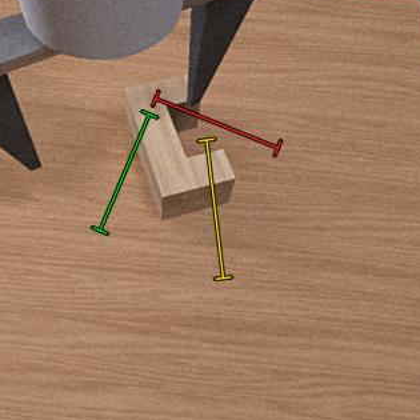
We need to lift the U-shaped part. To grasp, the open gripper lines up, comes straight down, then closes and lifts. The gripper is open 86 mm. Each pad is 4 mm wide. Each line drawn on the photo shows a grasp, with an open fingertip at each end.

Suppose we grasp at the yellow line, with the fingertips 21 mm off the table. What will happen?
It's held firmly, and lifts cleanly.
